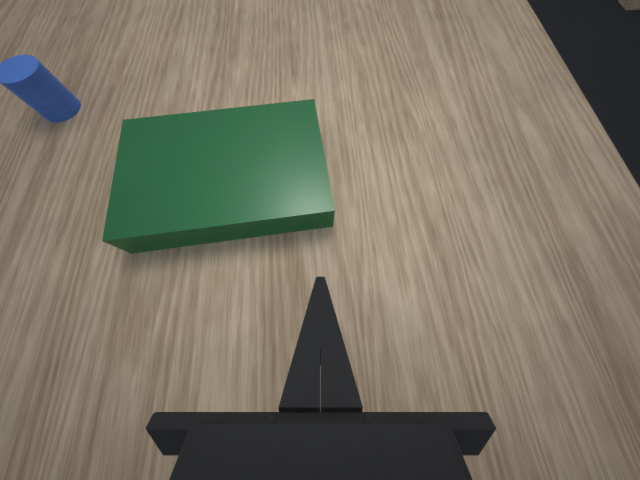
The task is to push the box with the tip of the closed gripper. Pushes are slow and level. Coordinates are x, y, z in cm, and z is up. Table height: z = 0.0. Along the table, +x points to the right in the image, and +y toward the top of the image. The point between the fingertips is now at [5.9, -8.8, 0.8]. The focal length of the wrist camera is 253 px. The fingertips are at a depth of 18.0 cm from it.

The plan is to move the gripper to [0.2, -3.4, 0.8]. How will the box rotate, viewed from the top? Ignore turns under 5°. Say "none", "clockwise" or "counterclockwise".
none

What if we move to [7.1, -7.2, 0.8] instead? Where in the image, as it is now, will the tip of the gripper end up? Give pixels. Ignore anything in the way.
[336, 257]

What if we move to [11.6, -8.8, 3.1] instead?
[412, 272]
